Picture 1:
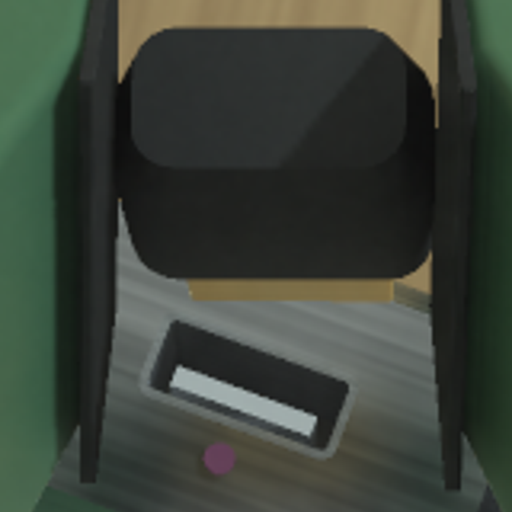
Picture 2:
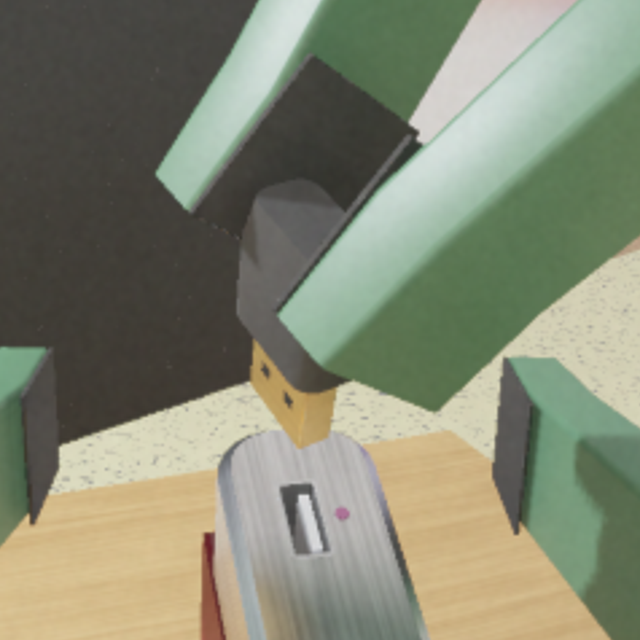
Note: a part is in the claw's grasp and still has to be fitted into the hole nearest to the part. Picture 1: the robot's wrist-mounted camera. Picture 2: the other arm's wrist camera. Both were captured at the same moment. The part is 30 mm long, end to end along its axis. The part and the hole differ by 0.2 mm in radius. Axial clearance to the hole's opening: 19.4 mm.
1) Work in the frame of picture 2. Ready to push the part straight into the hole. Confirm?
No. Swing the part's tail end 3 degrees away from the viewer, pivoting on its leading end. Roll it 20 degrees clockwise, as seen from its tail end. Shift the part 3.5 mm to the right and 0.7 mm toward the viewer. Then guide it straight in.
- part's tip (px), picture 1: (292, 265)
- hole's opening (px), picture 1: (248, 385)
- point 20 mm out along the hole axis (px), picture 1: (247, 303)
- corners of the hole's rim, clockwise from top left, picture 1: (172, 318), (351, 384), (325, 452), (145, 386)
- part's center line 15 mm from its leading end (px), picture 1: (281, 187)
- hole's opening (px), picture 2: (304, 518)
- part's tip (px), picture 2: (289, 410)
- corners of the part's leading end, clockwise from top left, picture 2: (249, 384), (280, 373), (330, 438), (298, 451)
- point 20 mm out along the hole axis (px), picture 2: (317, 414)
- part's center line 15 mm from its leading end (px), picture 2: (300, 323)
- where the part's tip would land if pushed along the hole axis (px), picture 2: (278, 511)
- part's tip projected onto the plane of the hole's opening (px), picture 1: (289, 348)
